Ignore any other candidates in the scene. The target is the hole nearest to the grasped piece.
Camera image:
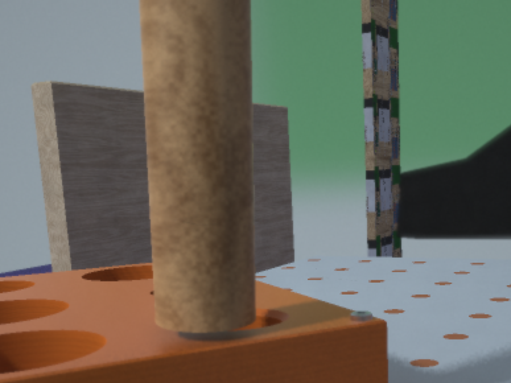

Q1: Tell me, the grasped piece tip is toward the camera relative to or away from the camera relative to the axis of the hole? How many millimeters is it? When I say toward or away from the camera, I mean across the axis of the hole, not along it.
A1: toward, 16.6 mm
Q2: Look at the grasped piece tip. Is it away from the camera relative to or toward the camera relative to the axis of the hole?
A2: toward
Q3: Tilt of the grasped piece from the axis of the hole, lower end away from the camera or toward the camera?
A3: away
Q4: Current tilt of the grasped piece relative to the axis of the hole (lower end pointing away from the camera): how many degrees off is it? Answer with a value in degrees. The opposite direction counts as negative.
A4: 3
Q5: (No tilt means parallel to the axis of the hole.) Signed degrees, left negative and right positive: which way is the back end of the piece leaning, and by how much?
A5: +2°
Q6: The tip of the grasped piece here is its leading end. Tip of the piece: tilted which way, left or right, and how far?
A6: 2° to the left
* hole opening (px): (236, 318)
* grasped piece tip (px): (206, 319)
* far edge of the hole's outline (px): (235, 310)
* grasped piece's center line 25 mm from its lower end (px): (203, 231)
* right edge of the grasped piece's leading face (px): (255, 317)
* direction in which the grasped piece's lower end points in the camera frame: [0.00, 0.97, 0.25]
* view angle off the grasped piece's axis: 76°
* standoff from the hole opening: 4.0 mm
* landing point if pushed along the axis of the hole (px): (207, 332)
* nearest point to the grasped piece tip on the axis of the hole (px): (235, 306)
